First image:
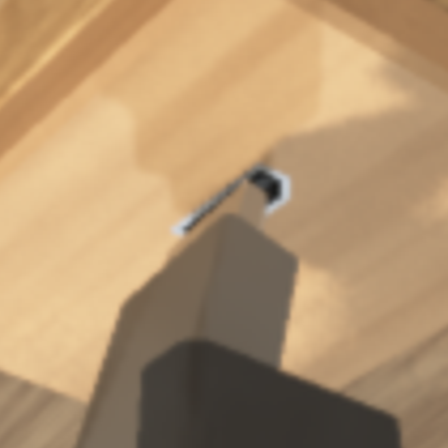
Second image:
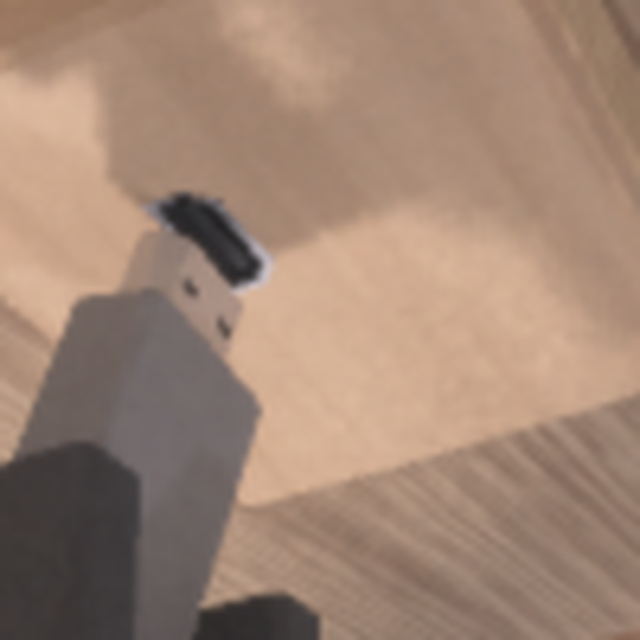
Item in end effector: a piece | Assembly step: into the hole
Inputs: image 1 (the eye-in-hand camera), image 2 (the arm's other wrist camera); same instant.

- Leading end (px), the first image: (223, 225)
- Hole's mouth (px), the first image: (236, 208)
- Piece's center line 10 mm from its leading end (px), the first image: (206, 289)
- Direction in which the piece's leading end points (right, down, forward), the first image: [0.15, -0.55, 0.82]
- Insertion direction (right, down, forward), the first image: [0.01, -0.74, 0.68]
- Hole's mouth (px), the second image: (216, 242)
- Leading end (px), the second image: (199, 273)
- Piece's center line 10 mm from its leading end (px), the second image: (169, 361)
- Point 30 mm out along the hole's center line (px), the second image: (216, 524)
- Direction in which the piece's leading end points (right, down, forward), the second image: [0.28, -0.74, 0.62]
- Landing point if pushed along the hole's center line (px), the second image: (199, 247)
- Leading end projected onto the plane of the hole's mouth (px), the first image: (224, 202)
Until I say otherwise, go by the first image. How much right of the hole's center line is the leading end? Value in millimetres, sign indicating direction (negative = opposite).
-1.4
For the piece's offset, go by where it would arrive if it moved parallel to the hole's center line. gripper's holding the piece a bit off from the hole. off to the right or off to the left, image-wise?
to the left
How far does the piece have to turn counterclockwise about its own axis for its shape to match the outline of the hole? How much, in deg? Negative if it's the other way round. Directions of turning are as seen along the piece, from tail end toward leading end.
-1
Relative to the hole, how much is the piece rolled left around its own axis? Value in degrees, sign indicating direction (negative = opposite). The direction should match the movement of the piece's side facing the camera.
1
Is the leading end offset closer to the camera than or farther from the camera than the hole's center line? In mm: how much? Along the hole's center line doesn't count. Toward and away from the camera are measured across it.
1.1 mm closer
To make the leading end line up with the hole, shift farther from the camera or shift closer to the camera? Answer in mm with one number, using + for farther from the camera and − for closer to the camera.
1.1
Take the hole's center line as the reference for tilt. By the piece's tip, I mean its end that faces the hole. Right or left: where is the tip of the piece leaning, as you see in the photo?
right
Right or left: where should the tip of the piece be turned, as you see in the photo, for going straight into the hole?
left
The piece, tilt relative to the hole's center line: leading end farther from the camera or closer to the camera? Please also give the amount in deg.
13 deg farther
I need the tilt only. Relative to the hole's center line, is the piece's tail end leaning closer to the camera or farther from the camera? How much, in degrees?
13 deg closer
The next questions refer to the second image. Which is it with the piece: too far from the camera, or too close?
Too far from the camera, 0.8 mm.
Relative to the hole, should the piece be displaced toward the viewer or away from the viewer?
Toward the viewer
